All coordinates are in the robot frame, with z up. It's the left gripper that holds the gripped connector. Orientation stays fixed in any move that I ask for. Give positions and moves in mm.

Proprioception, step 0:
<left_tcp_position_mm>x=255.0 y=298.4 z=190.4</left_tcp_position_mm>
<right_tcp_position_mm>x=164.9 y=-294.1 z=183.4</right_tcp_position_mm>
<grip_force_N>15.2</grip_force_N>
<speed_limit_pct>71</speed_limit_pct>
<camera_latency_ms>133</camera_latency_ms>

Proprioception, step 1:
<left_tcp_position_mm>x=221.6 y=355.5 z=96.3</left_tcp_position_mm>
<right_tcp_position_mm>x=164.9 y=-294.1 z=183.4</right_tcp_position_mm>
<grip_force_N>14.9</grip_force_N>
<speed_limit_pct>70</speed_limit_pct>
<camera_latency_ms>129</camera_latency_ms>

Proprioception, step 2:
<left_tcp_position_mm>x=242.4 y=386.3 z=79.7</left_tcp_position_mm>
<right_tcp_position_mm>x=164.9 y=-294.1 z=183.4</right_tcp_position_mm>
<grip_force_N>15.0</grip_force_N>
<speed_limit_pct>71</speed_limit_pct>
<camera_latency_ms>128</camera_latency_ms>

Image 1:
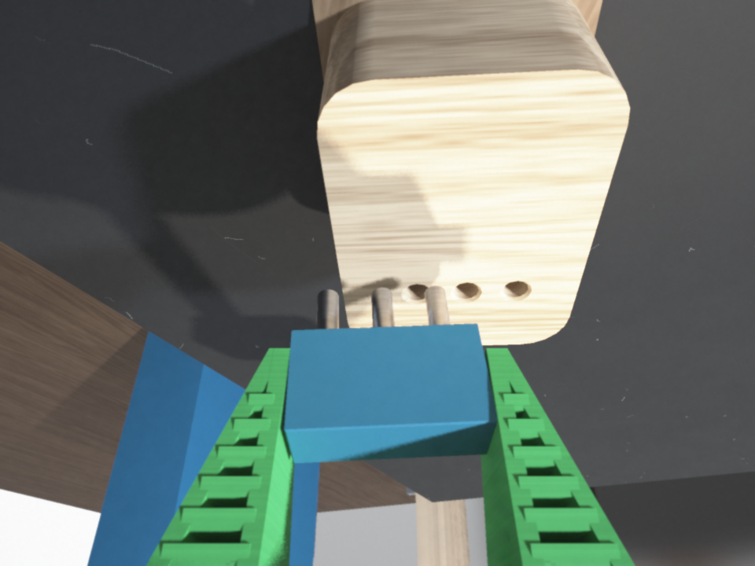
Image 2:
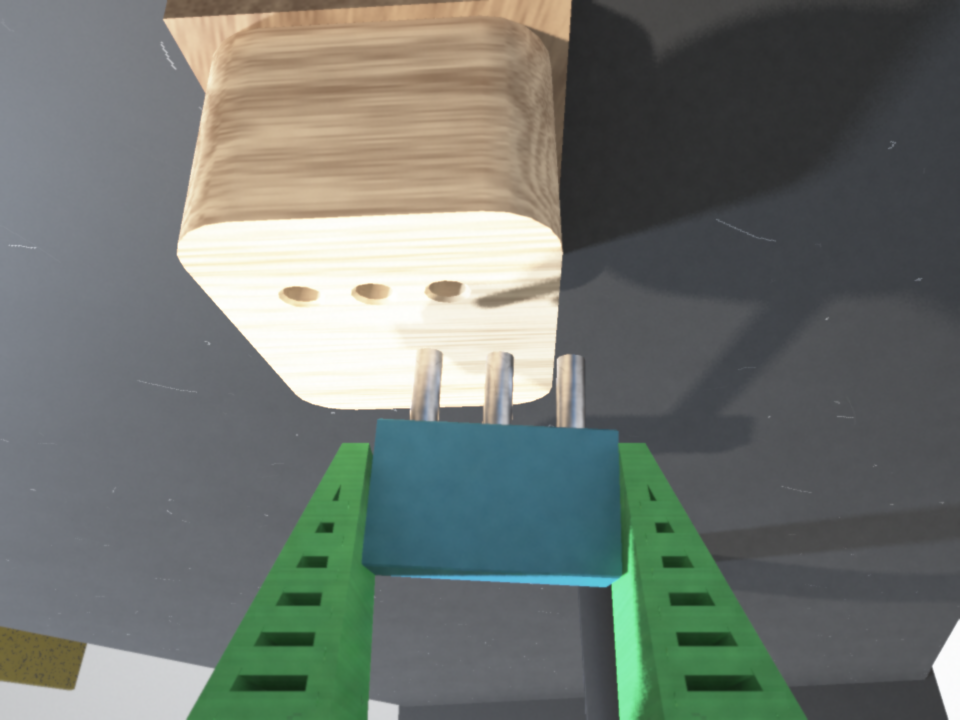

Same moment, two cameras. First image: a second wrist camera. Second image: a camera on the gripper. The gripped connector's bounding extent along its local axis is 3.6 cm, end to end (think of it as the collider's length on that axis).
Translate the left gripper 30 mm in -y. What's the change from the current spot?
x=0.0 y=-30.0 z=0.0
